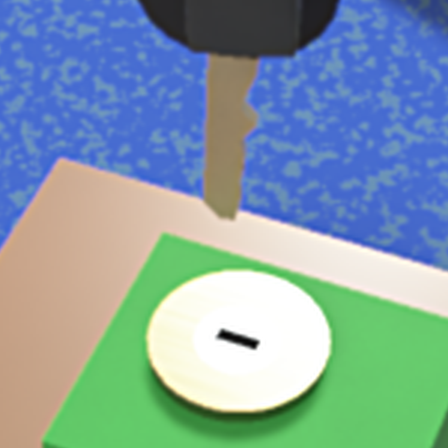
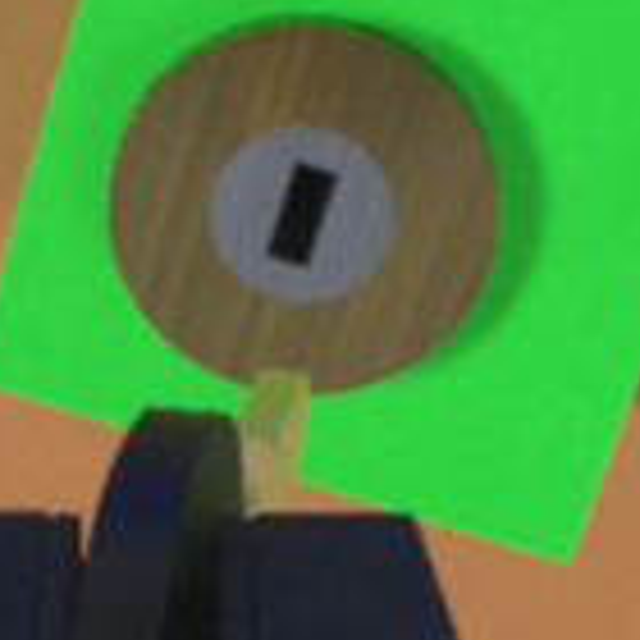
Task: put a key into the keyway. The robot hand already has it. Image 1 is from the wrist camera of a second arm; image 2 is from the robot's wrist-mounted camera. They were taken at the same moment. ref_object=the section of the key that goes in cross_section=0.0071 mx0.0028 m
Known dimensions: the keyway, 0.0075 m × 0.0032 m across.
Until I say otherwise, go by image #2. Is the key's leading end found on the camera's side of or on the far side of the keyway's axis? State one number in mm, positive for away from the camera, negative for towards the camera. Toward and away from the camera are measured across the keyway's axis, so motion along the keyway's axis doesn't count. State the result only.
1.6
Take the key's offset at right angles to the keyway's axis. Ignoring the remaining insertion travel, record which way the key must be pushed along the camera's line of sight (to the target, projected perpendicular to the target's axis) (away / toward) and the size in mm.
Toward, 1.6 mm
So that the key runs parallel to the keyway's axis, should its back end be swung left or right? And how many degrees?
5.1° right
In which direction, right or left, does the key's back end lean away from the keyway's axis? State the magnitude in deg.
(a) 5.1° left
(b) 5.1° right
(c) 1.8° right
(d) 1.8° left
a
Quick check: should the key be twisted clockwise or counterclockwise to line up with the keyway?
clockwise
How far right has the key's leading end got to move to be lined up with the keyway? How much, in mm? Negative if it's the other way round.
-0.5
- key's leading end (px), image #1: (228, 213)
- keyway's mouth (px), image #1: (238, 339)
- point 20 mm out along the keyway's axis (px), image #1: (239, 250)
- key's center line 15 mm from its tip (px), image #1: (231, 130)
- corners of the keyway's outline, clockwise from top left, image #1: (219, 325), (264, 339), (257, 353), (211, 339)
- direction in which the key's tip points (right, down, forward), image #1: [-0.05, 0.65, 0.76]
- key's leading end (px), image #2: (285, 387)
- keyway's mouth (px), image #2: (302, 214)
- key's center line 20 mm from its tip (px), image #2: (234, 520)
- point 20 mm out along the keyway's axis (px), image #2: (287, 316)
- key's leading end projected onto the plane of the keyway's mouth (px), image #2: (305, 236)
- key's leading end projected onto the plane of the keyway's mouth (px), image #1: (227, 340)
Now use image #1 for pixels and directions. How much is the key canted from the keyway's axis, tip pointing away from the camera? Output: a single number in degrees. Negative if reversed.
-4.9
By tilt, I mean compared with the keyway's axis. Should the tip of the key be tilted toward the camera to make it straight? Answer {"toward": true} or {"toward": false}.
{"toward": false}
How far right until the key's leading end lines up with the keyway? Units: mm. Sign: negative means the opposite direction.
1.7
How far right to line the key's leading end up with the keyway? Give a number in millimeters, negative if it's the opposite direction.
1.7
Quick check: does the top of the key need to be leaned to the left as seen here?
Yes.
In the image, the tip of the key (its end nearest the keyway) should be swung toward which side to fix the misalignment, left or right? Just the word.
right
